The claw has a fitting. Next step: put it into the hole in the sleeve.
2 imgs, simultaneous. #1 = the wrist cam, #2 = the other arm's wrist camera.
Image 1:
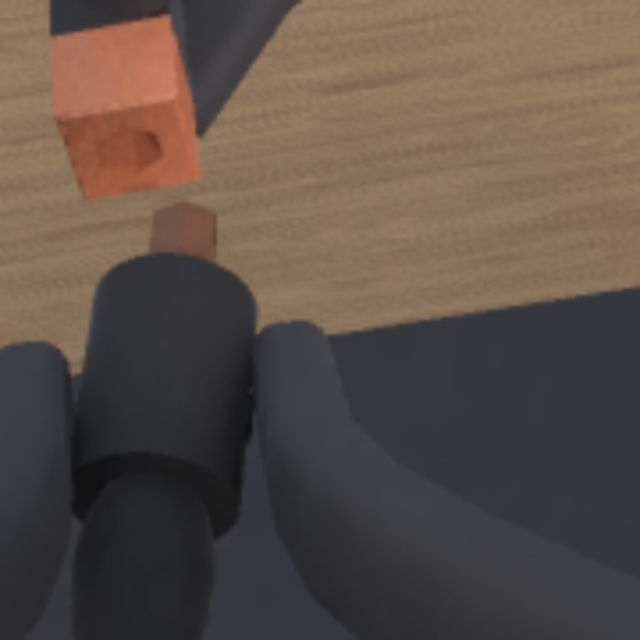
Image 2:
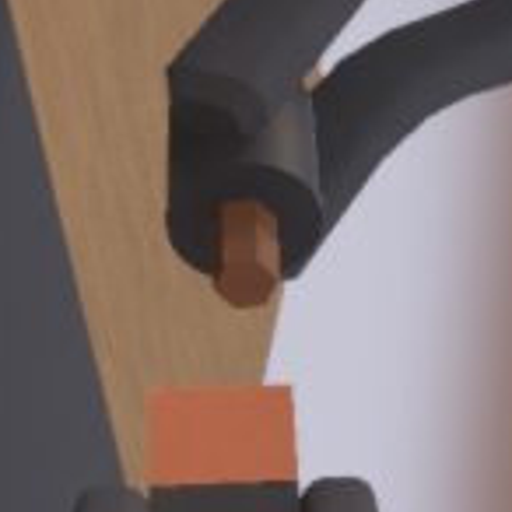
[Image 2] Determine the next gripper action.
Tilt the fitting's back end 9° toward the camera, pivoting on its tip. Twist it 8° counterclockwise, as seen from its back end. Move the fitting 2.3 mm left and 4.3 mm away from the camera. Then push it straight in.
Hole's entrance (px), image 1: (129, 151)
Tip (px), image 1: (185, 221)
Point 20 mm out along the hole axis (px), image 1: (144, 350)
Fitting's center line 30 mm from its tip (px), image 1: (143, 569)
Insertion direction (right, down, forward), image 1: [-0.05, -0.79, 0.61]
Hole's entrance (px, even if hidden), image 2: (222, 424)
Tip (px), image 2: (245, 285)
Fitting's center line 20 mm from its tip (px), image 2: (241, 142)
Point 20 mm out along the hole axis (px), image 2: (215, 234)
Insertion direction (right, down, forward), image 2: [0.04, 0.81, -0.58]
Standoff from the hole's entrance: 10.3 mm
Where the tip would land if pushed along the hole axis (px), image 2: (250, 388)
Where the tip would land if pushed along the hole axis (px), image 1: (176, 123)
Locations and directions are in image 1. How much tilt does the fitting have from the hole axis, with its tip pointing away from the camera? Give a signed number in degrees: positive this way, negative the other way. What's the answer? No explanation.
-1
